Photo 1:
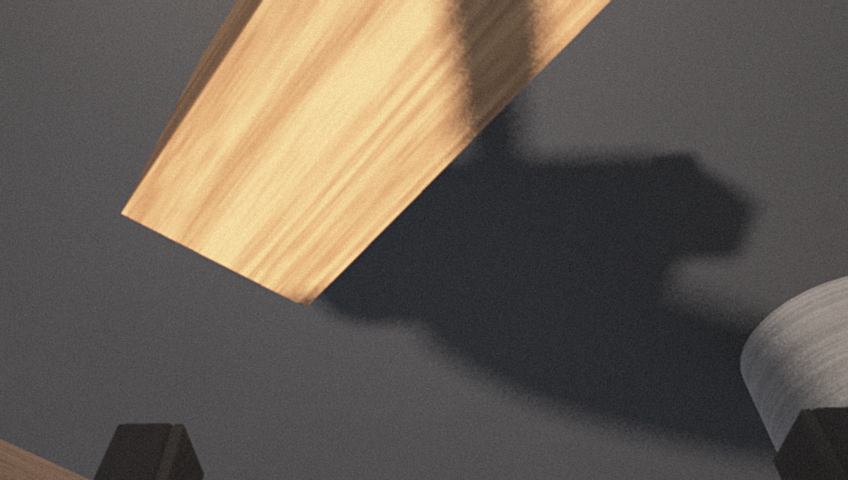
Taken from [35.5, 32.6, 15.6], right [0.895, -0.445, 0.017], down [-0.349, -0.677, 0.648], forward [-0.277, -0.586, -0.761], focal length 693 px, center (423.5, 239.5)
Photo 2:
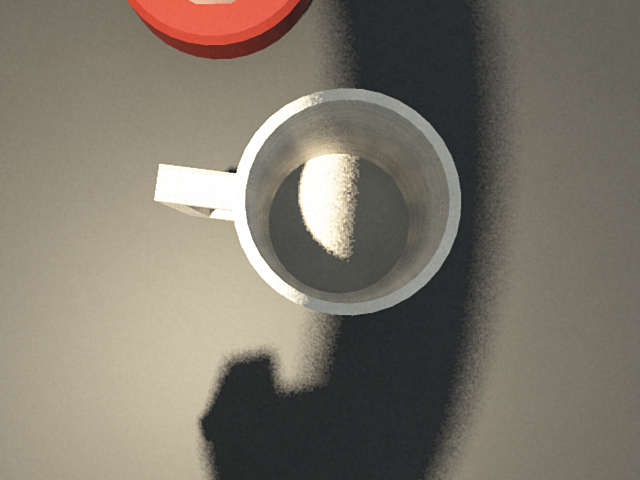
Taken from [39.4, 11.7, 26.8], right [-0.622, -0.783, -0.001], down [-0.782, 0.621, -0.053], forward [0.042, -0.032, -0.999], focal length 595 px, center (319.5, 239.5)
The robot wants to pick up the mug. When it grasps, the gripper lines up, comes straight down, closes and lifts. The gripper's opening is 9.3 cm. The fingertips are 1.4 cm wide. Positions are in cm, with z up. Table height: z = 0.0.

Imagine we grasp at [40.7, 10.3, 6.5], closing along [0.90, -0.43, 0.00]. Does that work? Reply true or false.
true
